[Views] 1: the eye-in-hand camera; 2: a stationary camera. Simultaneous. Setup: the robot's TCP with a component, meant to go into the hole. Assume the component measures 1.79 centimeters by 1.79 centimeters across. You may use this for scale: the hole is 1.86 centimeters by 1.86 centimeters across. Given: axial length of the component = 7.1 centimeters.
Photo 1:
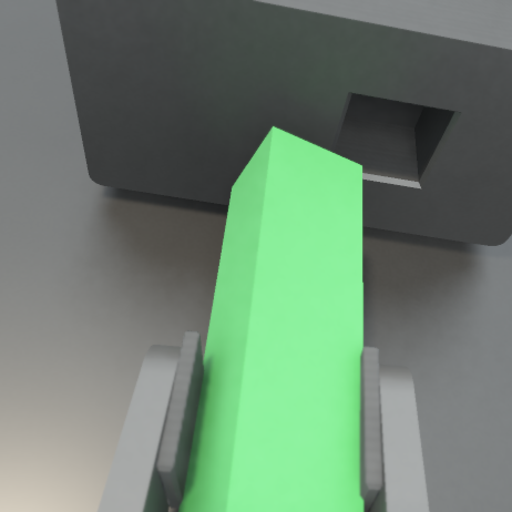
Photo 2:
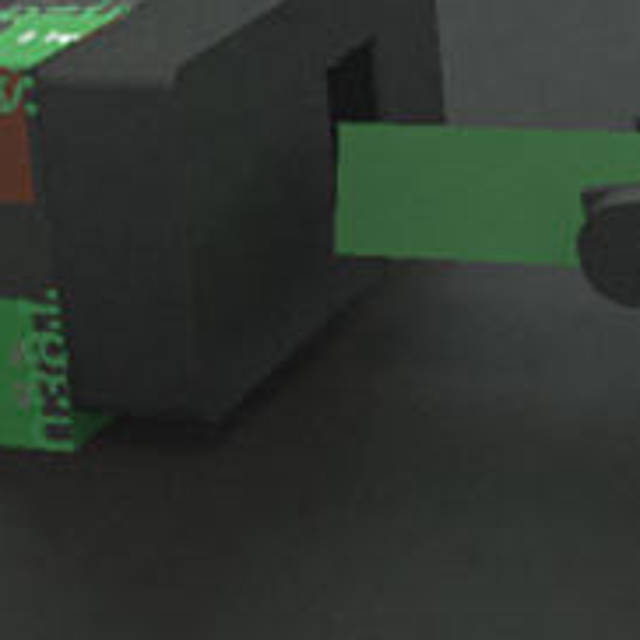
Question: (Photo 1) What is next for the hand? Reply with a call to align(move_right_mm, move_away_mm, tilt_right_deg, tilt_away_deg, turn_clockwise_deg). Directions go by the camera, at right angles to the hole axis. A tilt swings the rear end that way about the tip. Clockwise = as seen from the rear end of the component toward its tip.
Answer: align(17.2, -1.7, 0, 0, -18)

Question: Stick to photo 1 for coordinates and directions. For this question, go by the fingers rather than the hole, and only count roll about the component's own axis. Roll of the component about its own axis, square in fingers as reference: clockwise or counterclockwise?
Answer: Clockwise
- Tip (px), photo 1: (294, 176)
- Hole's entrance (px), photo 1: (388, 144)
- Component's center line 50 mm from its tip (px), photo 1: (272, 446)
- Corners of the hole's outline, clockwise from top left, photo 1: (352, 96), (455, 115), (418, 185), (328, 170)
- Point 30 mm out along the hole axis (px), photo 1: (393, 278)
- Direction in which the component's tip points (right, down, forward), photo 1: [0.07, -0.83, 0.56]
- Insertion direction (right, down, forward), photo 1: [0.07, -0.83, 0.56]
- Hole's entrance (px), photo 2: (358, 117)
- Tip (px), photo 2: (362, 188)
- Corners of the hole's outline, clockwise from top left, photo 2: (328, 73), (376, 38), (386, 158), (339, 197)
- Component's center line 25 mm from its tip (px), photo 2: (530, 195)
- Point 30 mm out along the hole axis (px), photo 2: (552, 123)
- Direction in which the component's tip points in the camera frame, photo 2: [-0.92, 0.02, 0.39]
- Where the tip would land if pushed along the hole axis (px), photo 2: (317, 186)
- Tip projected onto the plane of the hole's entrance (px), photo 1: (297, 150)
